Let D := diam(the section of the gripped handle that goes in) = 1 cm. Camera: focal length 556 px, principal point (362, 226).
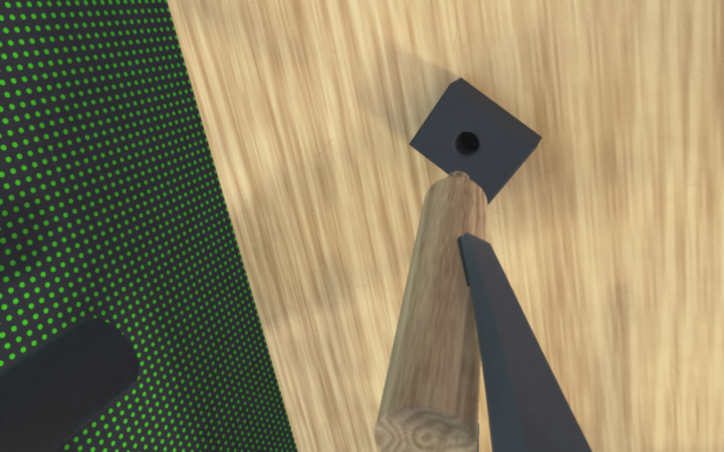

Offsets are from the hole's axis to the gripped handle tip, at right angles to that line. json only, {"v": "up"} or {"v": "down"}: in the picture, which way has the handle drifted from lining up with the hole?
{"v": "down"}

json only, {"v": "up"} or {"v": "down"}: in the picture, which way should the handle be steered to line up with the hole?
{"v": "up"}

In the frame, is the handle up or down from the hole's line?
It's down from the line in the frame.

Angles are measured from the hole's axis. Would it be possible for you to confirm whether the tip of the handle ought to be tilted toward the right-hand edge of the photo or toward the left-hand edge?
It ought to be tilted toward the right-hand edge.

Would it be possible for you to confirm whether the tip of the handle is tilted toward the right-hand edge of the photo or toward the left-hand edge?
It is tilted toward the left-hand edge.

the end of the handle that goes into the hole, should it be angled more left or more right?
right

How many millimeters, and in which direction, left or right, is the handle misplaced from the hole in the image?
6.1 mm, right

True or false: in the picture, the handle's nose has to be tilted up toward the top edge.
False
